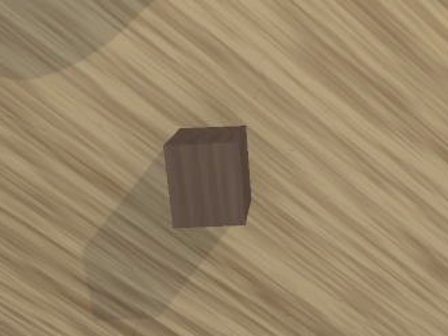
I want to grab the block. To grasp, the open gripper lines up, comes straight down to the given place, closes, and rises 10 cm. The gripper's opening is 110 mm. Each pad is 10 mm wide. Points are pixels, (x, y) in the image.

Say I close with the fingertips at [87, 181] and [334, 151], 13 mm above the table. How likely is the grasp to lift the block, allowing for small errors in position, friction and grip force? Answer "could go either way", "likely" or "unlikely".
likely
